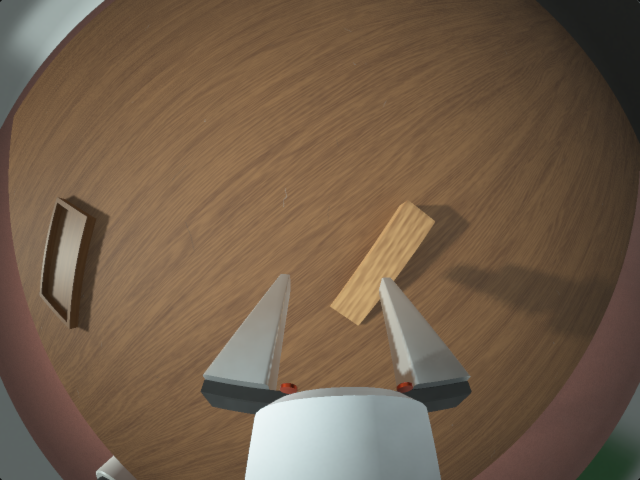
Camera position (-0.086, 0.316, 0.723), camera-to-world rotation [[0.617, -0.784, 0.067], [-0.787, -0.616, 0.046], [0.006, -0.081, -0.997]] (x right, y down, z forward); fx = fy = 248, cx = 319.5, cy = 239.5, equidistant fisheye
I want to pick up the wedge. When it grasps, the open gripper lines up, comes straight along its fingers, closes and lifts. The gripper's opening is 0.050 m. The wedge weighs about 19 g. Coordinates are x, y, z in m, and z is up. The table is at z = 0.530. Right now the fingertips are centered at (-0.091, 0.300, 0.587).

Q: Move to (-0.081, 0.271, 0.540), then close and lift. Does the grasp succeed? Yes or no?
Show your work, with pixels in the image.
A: Open fingertips: (336, 290) and (401, 291)
Their height above the table: 0.010 m
Way in: clear.
The fingers overlap it by 0.001 m from their tips.
They meet a corner or a slope.
That's too steep for friction to hold.
Answer: No

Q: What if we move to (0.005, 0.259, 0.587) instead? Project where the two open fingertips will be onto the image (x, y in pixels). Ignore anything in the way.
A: (442, 196) and (501, 204)

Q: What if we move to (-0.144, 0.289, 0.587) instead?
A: (250, 361) and (336, 367)
